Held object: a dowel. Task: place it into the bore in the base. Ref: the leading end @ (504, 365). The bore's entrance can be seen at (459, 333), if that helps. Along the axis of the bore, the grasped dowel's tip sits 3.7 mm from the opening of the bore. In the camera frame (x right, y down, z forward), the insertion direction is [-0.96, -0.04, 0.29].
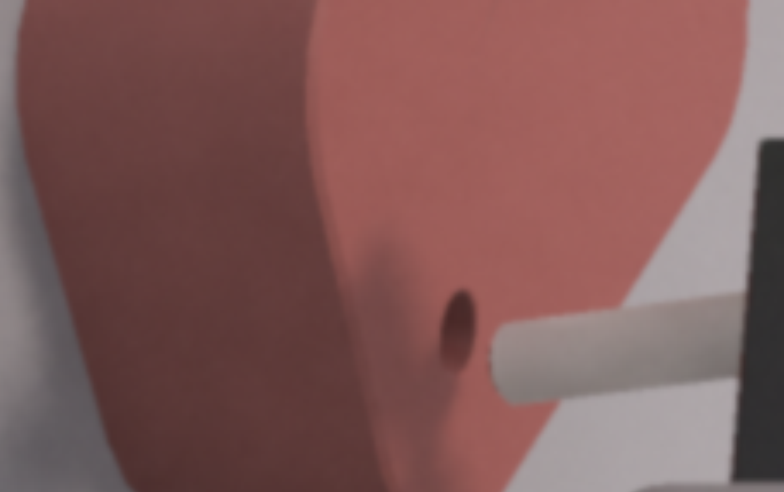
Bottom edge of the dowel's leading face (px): (506, 396)
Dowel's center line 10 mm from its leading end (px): (667, 344)
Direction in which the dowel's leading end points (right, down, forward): [-0.91, 0.16, 0.37]
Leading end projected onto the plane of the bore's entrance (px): (442, 359)
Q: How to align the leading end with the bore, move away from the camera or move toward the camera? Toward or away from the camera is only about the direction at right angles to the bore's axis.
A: Away
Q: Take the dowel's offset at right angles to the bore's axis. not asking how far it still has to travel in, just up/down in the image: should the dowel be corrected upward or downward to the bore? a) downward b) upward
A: b
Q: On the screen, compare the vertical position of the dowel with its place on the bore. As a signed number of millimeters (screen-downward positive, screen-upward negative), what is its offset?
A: +1 mm
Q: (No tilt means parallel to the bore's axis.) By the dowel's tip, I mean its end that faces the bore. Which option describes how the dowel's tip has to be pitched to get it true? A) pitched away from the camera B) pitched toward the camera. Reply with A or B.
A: B
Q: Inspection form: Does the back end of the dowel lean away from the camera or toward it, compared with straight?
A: The back end leans 8° toward the camera.
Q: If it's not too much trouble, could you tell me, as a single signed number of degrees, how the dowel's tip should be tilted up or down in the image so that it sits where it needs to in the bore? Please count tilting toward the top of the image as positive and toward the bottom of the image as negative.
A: +11°
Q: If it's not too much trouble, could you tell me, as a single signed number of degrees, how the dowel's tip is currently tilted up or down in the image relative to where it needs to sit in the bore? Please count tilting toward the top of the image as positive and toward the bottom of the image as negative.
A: -11°
